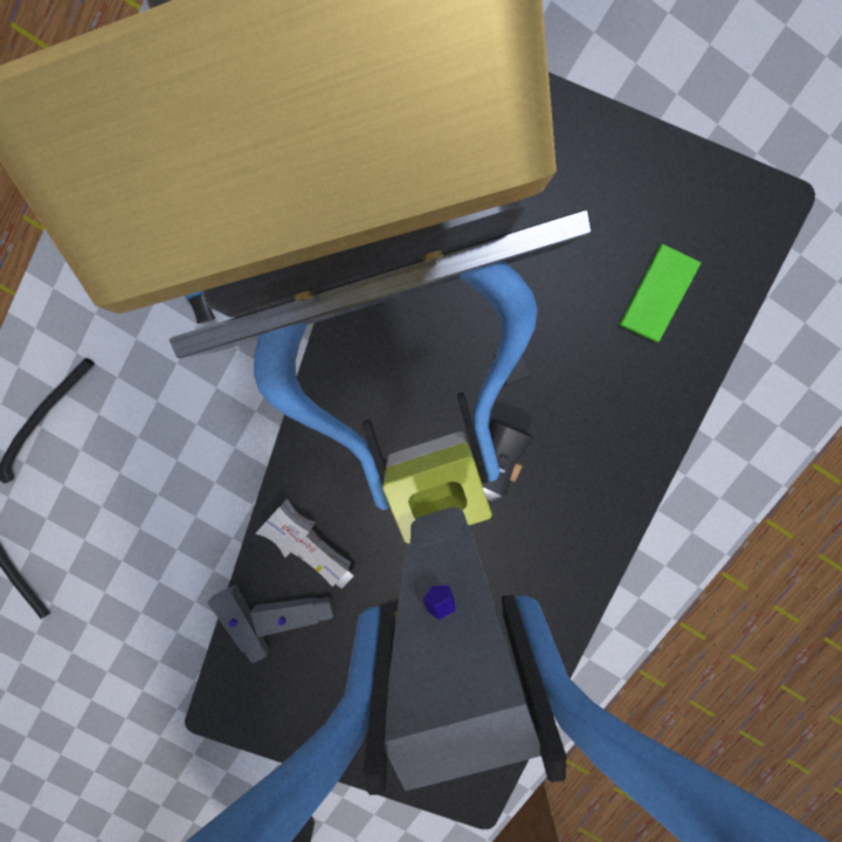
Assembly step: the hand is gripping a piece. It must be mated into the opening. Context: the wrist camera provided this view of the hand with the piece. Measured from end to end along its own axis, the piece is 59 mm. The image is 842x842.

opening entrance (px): x=437, y=502
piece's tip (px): x=439, y=522
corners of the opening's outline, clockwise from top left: x=405, y=496, x=459, y=478, x=470, y=508, x=416, y=525
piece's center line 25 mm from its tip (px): x=445, y=584
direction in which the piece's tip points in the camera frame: [-0.01, -0.29, 0.96]
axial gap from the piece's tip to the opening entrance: 11 mm
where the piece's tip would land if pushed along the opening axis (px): x=437, y=502
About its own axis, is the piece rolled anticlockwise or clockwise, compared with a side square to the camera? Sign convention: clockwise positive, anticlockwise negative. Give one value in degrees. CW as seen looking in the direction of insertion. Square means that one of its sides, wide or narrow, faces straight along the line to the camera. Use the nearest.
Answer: -13
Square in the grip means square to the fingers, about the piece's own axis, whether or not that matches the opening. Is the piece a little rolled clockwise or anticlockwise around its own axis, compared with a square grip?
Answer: anticlockwise
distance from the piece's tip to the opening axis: 0 mm
